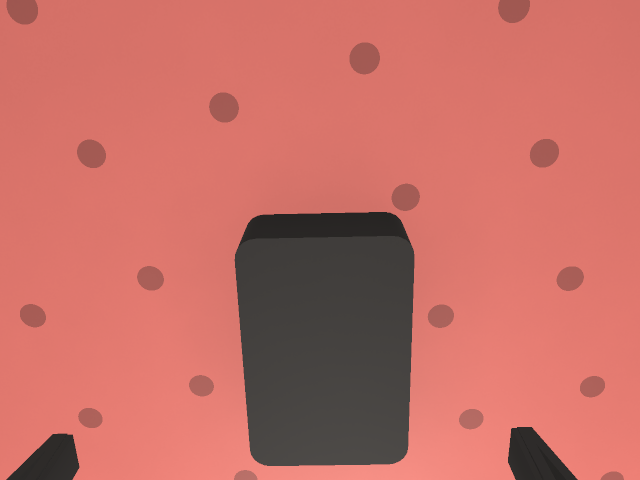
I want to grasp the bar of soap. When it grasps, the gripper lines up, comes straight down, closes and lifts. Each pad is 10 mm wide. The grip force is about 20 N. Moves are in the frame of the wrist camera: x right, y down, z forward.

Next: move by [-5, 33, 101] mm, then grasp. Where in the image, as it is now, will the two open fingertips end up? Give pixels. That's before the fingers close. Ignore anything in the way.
[168, 438] and [417, 435]

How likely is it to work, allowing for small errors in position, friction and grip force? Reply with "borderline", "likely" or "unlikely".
unlikely
